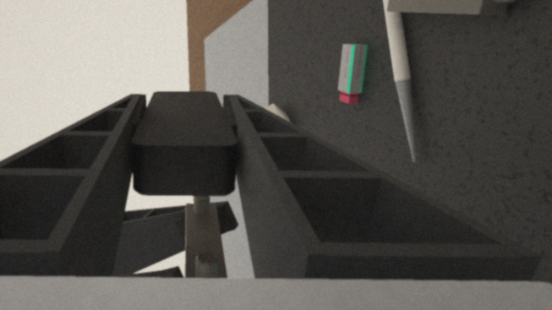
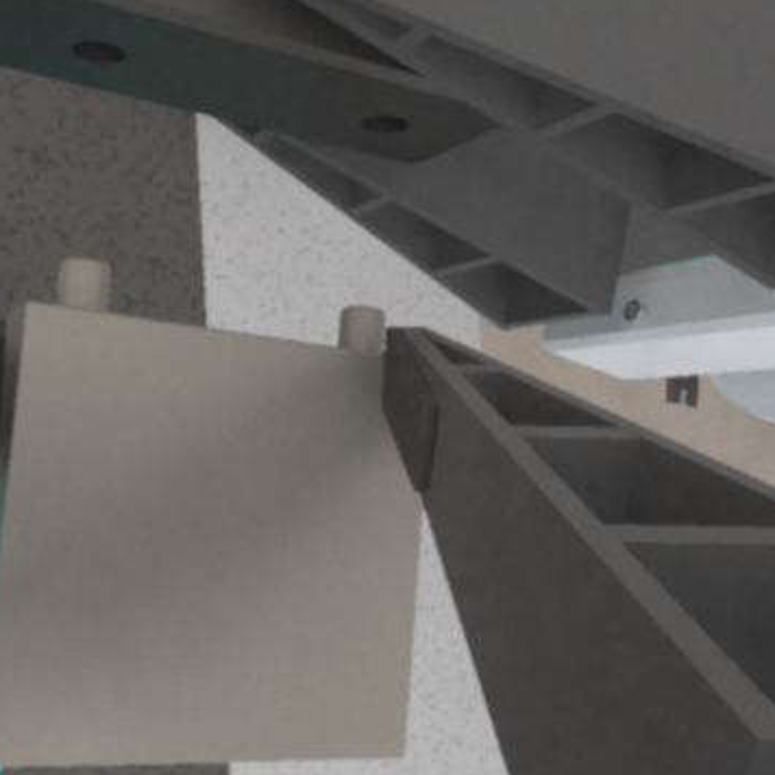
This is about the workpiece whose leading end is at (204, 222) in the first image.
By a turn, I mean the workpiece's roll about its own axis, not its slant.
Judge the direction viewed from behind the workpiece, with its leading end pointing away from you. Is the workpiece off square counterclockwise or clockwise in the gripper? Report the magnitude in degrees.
21 degrees clockwise
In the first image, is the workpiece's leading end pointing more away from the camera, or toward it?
Toward
